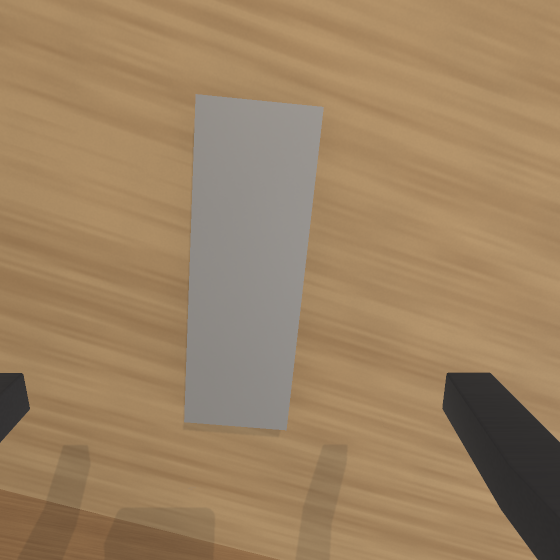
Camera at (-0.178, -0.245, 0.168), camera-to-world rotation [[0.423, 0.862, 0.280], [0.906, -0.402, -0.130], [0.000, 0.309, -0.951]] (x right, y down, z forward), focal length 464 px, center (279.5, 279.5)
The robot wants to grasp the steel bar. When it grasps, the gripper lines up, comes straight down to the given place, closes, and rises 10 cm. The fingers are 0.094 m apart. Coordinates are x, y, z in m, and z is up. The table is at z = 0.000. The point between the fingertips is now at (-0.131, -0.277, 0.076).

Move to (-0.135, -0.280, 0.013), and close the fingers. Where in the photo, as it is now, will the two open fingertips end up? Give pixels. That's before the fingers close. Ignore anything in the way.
(107, 289) and (373, 288)

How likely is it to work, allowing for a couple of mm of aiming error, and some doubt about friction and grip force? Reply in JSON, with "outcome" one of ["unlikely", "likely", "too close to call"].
{"outcome": "too close to call"}
